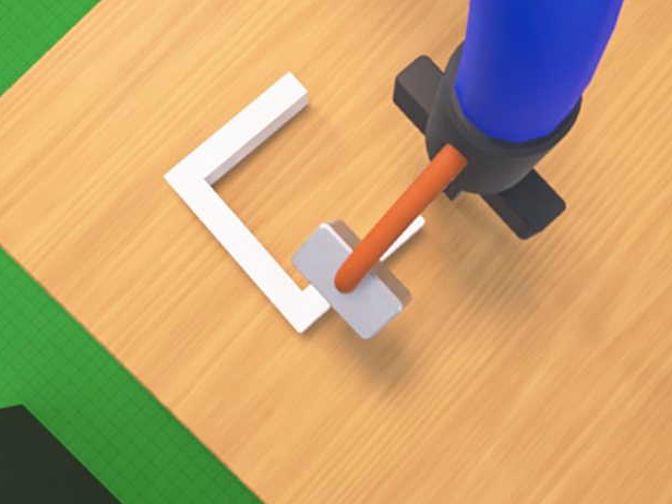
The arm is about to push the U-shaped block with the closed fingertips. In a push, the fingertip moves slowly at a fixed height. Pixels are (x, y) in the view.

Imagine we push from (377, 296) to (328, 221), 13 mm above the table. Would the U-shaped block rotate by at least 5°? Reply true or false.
true

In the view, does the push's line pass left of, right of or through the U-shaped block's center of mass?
Right of it

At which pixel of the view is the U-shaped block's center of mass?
(279, 215)
